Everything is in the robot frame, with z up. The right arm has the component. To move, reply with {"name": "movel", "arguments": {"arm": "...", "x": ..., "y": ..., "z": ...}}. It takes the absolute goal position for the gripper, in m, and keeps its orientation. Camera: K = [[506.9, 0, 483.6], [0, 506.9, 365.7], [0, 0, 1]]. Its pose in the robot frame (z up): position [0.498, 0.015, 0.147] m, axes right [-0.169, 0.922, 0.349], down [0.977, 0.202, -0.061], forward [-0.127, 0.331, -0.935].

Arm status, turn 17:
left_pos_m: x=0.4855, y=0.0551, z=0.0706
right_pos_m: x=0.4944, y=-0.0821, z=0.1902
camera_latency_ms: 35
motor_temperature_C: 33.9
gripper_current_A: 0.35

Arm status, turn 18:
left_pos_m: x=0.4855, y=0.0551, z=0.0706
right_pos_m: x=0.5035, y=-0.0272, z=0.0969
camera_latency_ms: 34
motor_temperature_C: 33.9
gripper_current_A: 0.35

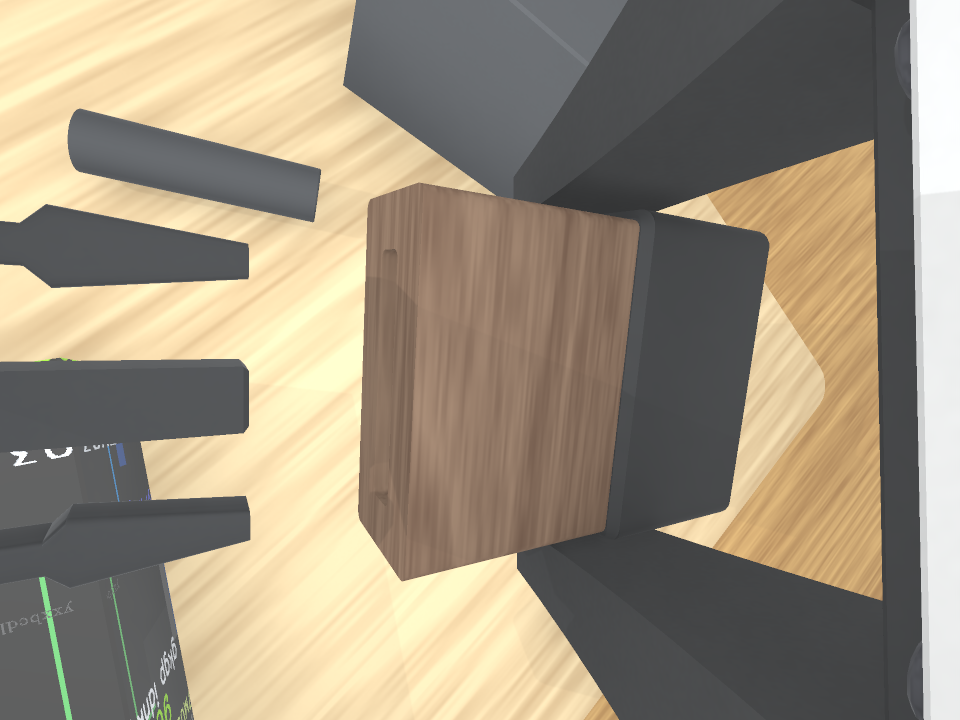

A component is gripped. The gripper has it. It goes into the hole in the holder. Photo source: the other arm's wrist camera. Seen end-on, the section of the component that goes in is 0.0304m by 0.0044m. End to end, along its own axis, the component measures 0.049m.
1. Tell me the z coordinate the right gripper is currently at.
0.0969 m

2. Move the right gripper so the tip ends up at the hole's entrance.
{"name": "movel", "arguments": {"arm": "right", "x": 0.4990, "y": -0.0133, "z": 0.0866}}

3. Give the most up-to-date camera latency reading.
34 ms
